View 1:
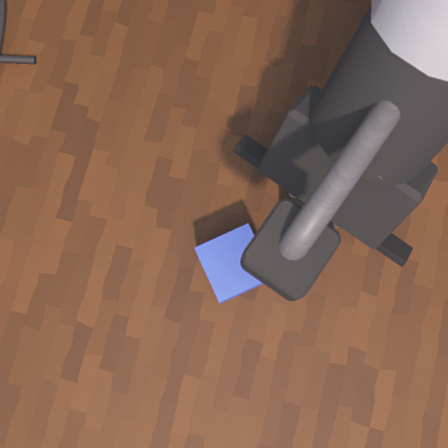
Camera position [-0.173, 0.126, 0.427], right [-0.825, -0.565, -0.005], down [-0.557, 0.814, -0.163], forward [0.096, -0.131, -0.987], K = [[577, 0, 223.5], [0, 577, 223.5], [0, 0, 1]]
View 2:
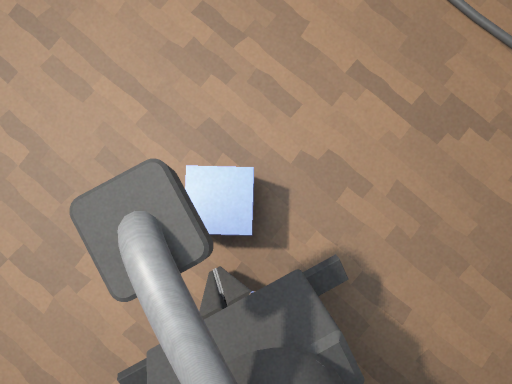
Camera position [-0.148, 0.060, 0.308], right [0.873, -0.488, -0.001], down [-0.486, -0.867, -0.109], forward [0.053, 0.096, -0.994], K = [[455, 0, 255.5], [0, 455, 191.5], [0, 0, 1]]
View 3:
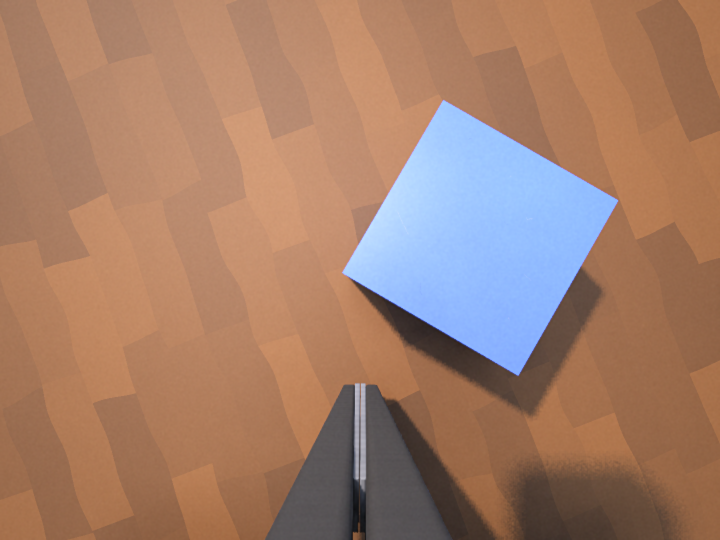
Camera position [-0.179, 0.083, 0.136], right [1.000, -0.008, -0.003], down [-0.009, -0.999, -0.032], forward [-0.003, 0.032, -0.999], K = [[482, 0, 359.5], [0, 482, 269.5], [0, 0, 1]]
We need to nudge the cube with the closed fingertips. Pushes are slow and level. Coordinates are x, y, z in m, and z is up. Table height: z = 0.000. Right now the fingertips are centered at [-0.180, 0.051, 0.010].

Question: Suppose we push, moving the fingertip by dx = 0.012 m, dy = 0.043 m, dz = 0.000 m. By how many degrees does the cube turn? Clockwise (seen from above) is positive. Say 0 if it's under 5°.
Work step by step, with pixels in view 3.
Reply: The push goes from [360, 408] to [403, 244].
In view 3, it goes mostly up.
The center of mass is at [459, 245]. Projected to the push's height, it's at [451, 248].
The push's line passes left of the center of mass.
Pushing up, left of the center of mass, turns it clockwise.
Answer: 29
